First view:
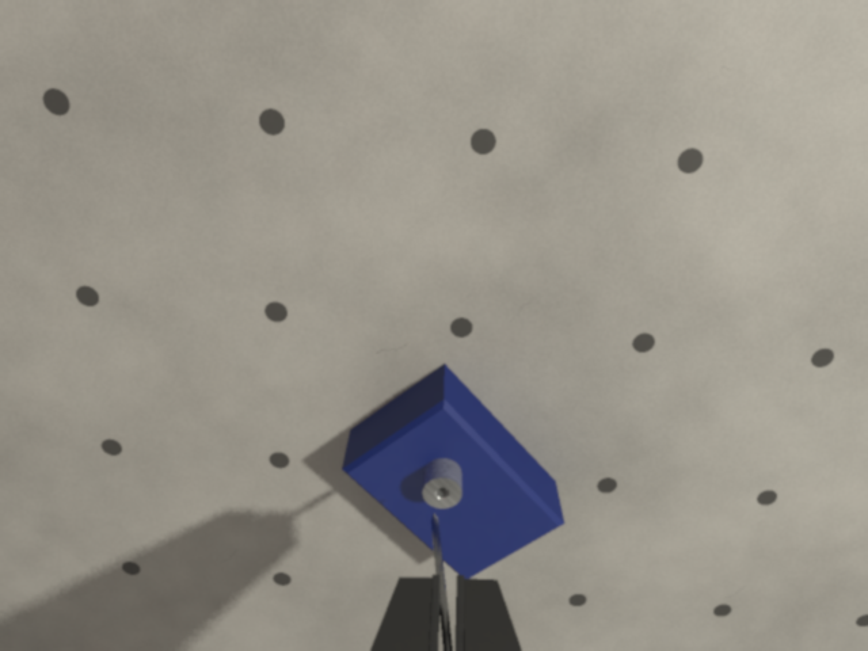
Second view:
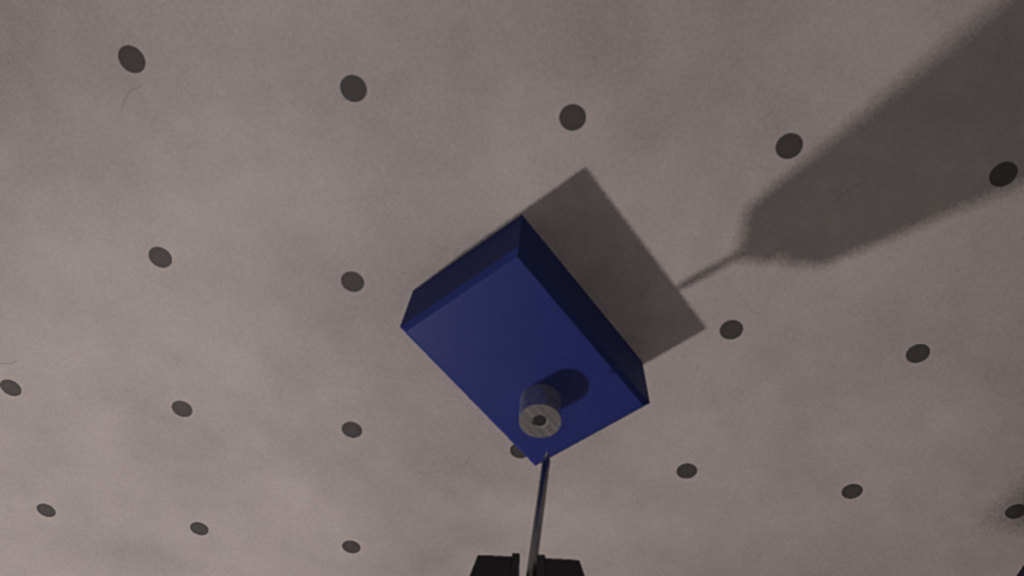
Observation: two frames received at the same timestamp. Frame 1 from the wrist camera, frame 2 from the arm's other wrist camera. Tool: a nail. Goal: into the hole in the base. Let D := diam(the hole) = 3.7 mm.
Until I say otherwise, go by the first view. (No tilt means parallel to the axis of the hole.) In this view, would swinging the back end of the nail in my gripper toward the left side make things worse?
No
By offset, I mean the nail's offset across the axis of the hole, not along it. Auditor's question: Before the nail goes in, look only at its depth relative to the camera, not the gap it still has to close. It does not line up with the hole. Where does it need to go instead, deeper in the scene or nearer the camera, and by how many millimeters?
Deeper in the scene, 1.5 mm
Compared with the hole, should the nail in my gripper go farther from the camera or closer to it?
It should go farther from the camera.
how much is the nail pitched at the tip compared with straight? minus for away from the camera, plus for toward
-5°
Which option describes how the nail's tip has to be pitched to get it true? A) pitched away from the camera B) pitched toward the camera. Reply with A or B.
B
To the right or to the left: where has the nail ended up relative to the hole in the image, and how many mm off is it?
To the left, 2.1 mm
